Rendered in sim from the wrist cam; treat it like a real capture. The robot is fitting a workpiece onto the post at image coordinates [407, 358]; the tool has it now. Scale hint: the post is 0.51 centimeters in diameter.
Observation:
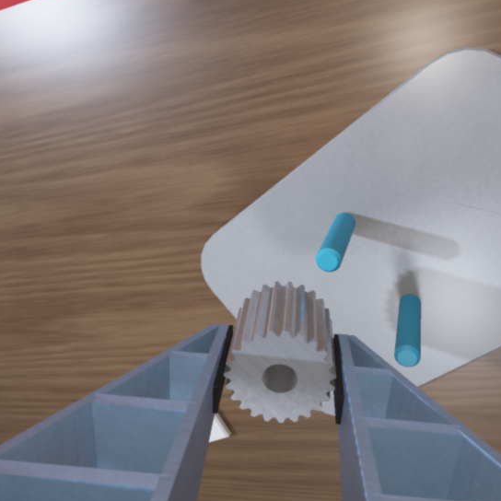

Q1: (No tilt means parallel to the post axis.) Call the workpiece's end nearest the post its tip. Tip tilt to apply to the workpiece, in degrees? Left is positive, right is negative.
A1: -12.5°

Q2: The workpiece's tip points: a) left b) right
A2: a

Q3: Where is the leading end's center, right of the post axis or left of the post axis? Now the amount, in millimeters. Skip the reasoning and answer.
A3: Left, 25.3 mm

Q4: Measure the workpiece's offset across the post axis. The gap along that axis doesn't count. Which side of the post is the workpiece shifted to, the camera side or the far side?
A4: The camera side, 1.0 mm.

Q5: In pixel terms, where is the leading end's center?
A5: [284, 323]

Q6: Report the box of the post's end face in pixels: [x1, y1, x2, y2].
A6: [397, 350, 417, 366]

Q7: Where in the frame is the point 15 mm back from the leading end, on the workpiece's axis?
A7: [280, 371]

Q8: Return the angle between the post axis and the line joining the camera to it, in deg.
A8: 35.0°

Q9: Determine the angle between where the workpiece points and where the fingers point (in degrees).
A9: 0.0°

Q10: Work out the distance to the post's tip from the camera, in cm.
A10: 10.4 cm

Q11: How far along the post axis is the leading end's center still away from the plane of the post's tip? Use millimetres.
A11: 2.2 mm

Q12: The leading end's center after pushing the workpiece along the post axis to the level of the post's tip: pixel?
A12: [287, 317]

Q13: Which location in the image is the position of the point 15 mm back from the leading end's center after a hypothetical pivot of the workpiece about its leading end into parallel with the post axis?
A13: [262, 368]

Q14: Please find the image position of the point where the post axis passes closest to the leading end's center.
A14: [406, 365]
